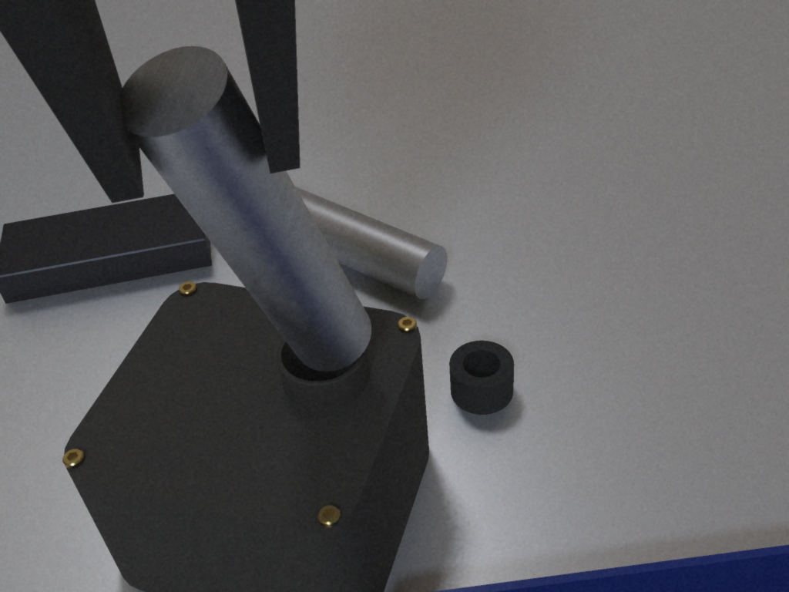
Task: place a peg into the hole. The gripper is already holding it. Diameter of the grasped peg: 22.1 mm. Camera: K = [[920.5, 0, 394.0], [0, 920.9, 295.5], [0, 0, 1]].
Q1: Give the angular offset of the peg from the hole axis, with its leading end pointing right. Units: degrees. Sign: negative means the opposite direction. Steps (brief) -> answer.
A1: Leading end at (332, 334)
50 mm back along its center line: (264, 231)
If it were straight, that would be at (307, 184)
The difference has a component of 49.6 px left
At about 4.36 px/mm, that's 49.6 / 4.36 = 11.4 mm
Its tail end leans asin(11.4 / 50) = 13° that way, so its leading end points right
Answer: 13
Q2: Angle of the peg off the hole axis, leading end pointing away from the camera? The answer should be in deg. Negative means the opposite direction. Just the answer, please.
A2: 14
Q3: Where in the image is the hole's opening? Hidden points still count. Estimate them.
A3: (321, 350)
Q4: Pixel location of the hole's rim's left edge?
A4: (281, 358)
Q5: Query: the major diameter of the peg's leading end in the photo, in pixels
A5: 81 px
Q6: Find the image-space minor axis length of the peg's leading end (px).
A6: 67 px
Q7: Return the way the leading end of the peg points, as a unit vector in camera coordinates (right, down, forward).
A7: [0.25, 0.50, 0.83]
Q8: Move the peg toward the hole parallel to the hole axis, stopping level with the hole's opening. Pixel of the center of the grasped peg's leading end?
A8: (335, 349)
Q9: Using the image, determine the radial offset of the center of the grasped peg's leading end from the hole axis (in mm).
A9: 3.8 mm
